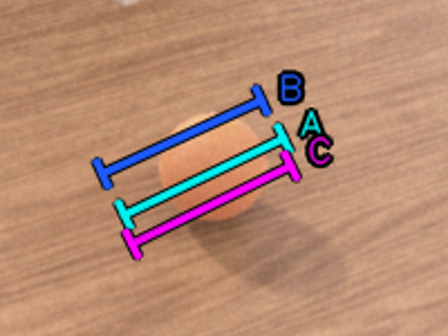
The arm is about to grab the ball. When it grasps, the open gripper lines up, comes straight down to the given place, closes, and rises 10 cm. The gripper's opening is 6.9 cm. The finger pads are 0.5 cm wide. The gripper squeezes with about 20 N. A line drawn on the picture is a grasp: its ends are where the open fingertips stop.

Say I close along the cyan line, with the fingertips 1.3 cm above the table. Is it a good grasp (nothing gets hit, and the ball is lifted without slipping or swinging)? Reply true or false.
true
